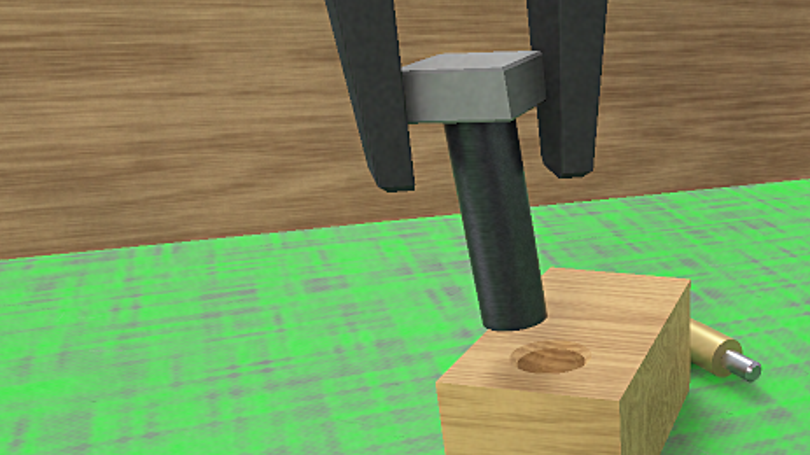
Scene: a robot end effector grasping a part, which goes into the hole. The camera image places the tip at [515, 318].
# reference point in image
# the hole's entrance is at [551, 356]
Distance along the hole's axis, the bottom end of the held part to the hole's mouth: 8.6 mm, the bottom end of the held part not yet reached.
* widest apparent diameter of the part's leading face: 66 px
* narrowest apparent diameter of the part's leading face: 23 px
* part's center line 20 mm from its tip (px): [496, 214]
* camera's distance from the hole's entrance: 19.0 cm
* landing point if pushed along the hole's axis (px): [518, 360]
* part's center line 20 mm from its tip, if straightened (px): [506, 214]

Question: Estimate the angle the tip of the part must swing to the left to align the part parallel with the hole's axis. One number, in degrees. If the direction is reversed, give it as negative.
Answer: 5

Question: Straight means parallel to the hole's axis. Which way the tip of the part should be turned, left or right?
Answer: It should be turned to the left.
